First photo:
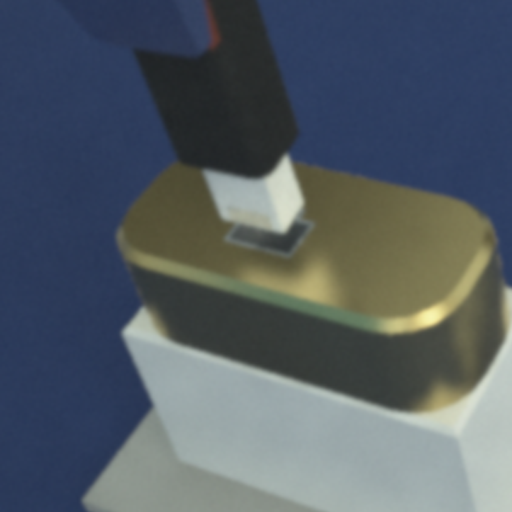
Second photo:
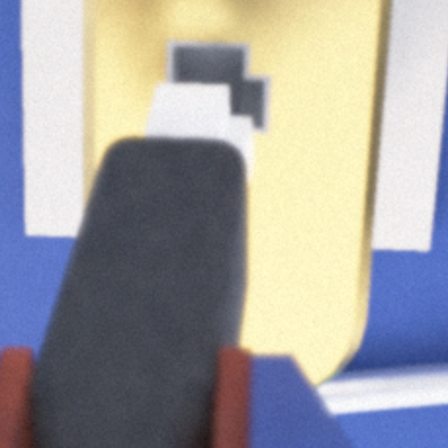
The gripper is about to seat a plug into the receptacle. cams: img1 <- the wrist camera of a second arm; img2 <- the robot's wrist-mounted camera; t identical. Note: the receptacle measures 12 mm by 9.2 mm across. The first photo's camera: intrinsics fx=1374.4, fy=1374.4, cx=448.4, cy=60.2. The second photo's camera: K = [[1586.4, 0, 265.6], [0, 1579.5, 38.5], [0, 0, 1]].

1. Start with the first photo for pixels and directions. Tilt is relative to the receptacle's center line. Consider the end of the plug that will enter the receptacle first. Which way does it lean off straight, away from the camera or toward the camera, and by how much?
Away from the camera, 4°

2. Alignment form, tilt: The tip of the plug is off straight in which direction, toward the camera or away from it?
The tip is off straight by 4° away from the camera.

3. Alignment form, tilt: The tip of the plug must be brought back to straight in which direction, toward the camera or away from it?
The tip must be brought back 4° toward the camera.

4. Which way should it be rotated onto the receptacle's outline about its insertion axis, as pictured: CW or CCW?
CW

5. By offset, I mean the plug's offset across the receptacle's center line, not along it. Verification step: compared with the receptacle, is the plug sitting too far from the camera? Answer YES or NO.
NO

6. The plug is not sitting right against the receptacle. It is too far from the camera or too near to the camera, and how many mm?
Too near to the camera, by 1.4 mm.

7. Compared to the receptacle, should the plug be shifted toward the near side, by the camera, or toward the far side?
Toward the far side, 1.4 mm.
